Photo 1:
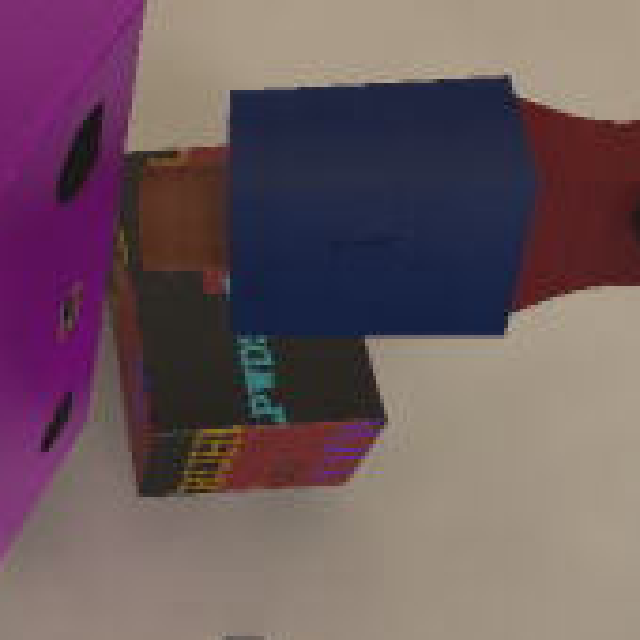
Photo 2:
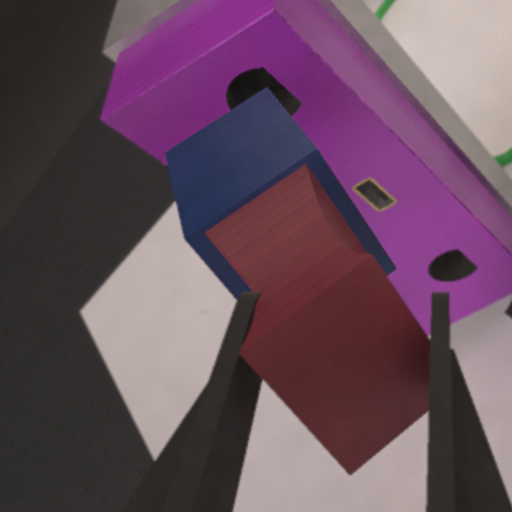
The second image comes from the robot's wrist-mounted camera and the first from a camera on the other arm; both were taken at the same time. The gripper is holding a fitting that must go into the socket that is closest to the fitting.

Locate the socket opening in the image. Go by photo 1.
[84, 153]
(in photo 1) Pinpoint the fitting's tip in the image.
[144, 217]
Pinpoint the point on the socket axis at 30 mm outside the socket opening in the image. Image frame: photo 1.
[267, 234]
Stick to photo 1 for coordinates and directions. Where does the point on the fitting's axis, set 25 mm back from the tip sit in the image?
[322, 212]
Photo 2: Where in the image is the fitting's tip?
[244, 150]
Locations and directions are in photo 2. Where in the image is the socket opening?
[265, 96]
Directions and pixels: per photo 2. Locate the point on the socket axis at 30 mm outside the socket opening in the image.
[264, 193]
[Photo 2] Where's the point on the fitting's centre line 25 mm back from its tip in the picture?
[267, 195]
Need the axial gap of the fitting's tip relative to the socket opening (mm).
13.3
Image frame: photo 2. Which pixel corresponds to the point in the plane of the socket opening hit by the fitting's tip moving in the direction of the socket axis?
[245, 110]
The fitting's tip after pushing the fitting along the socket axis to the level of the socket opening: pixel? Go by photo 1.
[65, 181]
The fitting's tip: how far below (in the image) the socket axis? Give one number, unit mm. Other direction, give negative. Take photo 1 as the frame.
5.1
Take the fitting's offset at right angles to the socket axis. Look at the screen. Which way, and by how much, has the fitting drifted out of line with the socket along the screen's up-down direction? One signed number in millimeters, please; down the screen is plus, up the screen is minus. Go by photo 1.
+5.1 mm
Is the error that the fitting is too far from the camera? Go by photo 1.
No
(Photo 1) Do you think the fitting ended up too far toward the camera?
Yes
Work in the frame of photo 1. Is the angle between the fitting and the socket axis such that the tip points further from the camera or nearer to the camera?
nearer
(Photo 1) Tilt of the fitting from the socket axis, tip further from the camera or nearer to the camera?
nearer
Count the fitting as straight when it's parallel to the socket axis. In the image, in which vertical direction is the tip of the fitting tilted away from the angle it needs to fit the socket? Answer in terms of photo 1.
Down
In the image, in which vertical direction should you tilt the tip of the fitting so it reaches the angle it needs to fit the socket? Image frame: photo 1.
Up
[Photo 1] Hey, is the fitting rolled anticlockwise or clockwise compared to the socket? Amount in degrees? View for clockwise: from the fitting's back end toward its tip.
10° clockwise
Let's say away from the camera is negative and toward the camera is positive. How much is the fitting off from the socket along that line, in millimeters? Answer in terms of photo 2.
-4.3 mm
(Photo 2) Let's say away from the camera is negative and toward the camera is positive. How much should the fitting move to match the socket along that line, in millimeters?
+4.3 mm
